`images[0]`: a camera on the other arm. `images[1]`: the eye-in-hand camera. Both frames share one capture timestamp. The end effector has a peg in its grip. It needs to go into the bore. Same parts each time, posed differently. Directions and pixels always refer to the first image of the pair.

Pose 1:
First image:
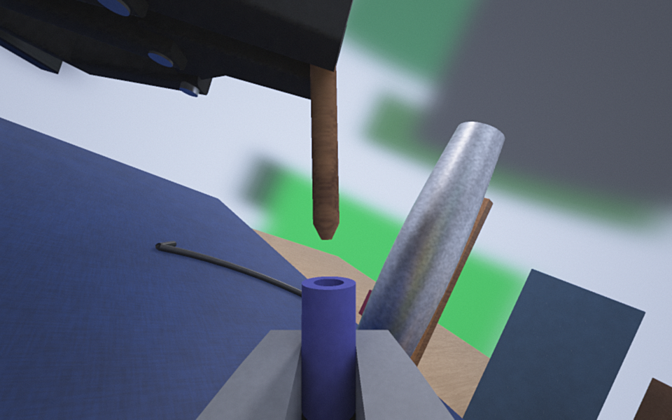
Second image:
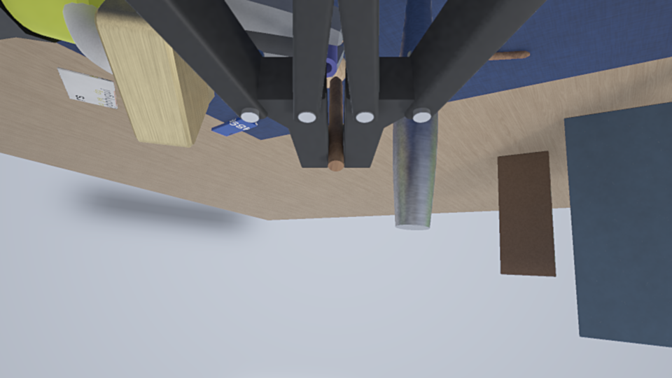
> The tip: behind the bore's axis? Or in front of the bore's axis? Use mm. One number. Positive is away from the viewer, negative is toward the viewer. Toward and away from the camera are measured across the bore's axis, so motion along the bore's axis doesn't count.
4.4
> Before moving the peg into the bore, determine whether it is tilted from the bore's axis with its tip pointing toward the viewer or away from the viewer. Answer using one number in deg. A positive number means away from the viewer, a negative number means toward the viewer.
-1
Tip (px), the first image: x=326, y=239
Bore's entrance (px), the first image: x=328, y=282
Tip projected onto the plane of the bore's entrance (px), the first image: x=326, y=276
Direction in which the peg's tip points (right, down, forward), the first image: [0.02, 1.00, -0.03]
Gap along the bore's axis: 7.3 mm

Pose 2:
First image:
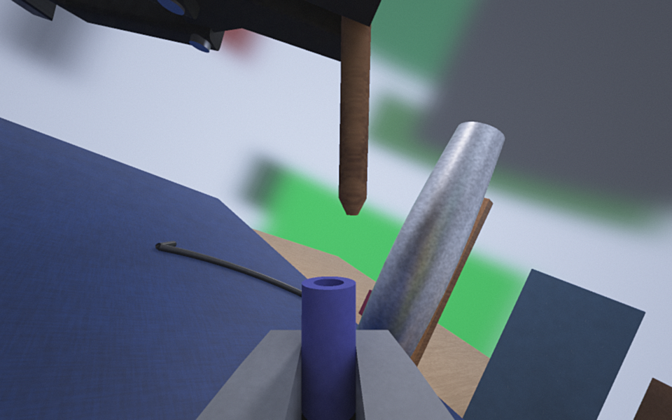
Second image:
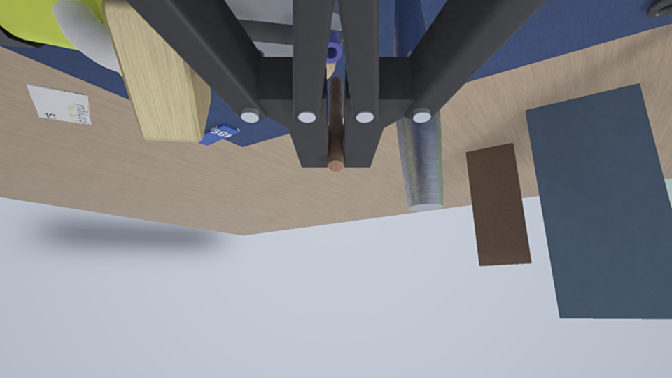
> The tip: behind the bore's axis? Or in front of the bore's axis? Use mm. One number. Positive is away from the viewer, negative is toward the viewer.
1.6
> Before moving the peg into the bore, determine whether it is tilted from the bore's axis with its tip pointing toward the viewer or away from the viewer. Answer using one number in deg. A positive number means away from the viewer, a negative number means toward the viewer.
5
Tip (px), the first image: x=352, y=214
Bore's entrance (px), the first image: x=328, y=282
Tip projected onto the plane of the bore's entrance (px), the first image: x=352, y=280
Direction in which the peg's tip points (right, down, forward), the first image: [-0.02, 1.00, 0.08]
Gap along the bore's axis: 12.1 mm
